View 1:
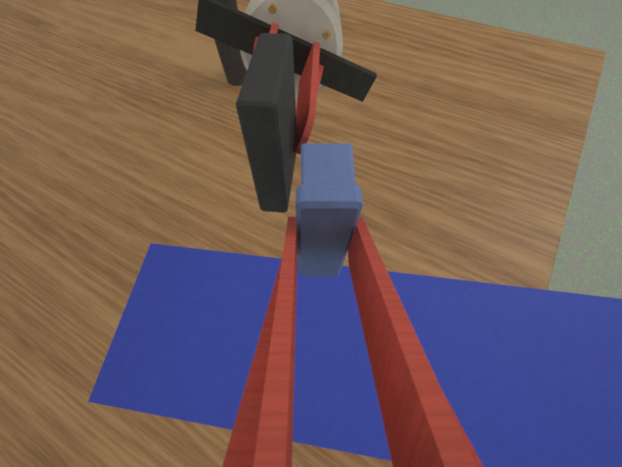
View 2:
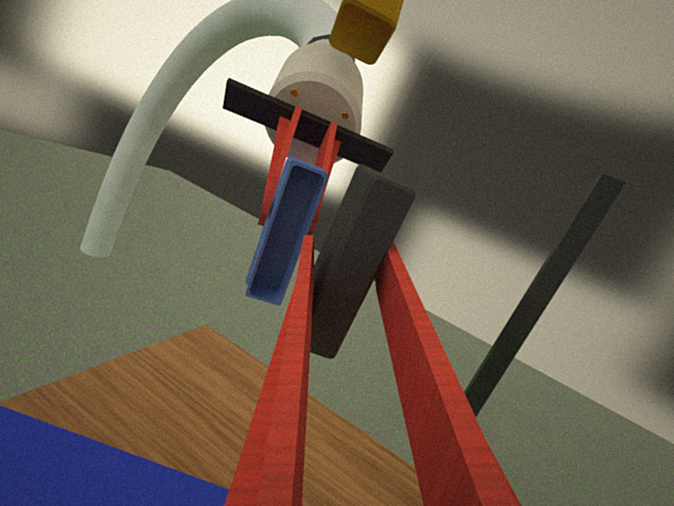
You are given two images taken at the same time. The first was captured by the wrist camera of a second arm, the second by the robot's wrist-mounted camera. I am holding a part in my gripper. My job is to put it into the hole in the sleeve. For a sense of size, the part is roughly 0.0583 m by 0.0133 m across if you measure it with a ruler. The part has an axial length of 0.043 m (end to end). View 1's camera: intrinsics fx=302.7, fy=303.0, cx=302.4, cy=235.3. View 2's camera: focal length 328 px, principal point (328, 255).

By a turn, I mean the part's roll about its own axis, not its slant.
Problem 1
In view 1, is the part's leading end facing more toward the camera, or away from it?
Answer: Toward
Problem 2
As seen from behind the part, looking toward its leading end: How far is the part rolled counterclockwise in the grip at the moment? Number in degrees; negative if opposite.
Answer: -22
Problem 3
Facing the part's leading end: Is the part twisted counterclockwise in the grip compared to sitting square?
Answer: Yes
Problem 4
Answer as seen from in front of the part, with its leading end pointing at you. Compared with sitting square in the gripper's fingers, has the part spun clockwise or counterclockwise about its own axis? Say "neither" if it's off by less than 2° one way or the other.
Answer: Counterclockwise
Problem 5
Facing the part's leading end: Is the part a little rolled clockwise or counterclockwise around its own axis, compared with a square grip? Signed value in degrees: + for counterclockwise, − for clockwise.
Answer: 22
